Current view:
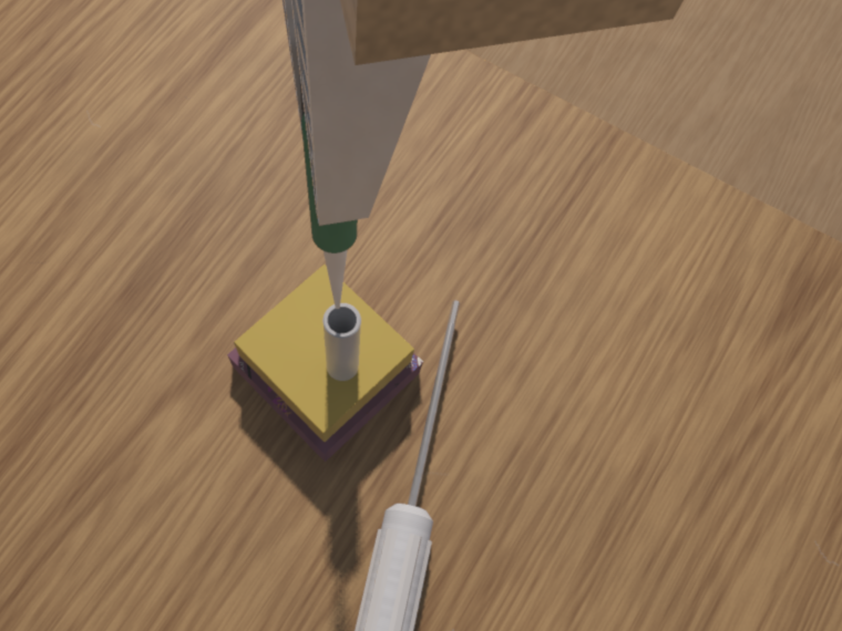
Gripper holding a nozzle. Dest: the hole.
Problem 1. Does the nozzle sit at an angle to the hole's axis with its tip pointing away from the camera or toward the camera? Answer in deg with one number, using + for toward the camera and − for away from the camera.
3
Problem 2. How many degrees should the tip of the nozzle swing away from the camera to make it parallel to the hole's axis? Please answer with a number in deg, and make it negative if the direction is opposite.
3
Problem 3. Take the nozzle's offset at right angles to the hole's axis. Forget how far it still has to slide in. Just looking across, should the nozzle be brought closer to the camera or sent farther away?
closer
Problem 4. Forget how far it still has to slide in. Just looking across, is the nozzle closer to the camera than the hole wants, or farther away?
farther away
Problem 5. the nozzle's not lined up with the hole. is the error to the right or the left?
to the left
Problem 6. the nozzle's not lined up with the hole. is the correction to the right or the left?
to the right
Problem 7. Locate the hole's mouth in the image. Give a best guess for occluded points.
x=342, y=320
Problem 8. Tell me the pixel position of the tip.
x=337, y=306
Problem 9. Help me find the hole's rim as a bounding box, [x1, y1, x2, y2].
[327, 306, 356, 333]
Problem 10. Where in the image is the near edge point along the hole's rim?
x=342, y=333
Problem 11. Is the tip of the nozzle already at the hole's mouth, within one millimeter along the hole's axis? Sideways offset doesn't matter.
no
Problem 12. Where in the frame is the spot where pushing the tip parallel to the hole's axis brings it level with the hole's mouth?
x=337, y=315
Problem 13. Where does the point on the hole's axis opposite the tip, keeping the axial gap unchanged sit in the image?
x=341, y=311
